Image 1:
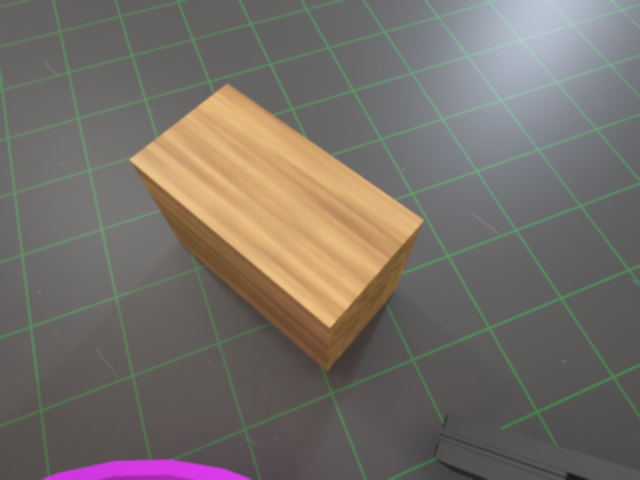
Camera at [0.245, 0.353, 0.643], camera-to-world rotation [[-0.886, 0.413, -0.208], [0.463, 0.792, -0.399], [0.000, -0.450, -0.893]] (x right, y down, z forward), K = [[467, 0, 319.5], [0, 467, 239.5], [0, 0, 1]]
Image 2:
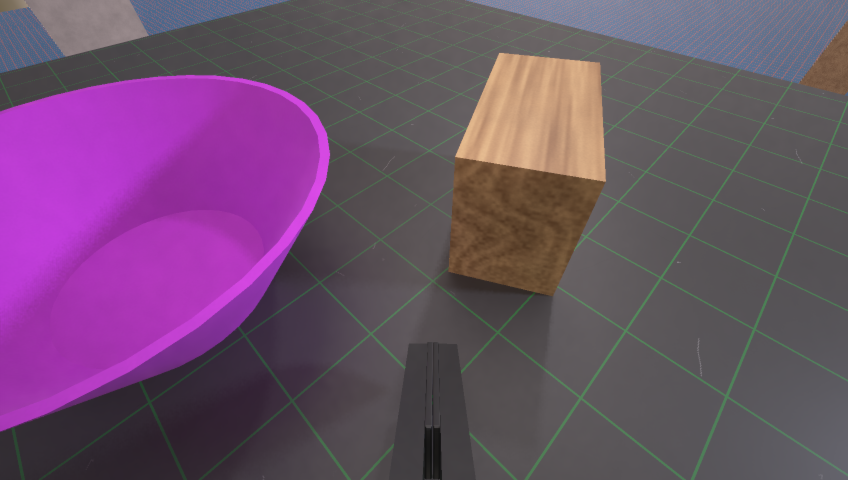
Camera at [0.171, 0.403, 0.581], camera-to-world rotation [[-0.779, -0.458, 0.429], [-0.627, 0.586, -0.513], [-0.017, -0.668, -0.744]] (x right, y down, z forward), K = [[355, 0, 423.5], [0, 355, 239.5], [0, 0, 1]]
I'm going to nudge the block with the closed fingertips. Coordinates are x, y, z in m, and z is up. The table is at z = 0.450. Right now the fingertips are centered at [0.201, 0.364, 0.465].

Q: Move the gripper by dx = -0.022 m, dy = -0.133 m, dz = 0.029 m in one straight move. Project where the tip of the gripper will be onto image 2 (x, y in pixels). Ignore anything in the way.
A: [659, 133]

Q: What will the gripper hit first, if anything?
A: The block

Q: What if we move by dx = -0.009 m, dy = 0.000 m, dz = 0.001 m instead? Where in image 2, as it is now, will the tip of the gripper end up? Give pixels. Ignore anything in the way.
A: [455, 377]

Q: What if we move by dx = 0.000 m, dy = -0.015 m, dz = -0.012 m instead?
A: [457, 343]

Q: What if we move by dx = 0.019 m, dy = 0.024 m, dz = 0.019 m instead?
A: [328, 356]

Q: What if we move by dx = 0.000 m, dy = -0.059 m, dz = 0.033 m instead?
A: [536, 194]
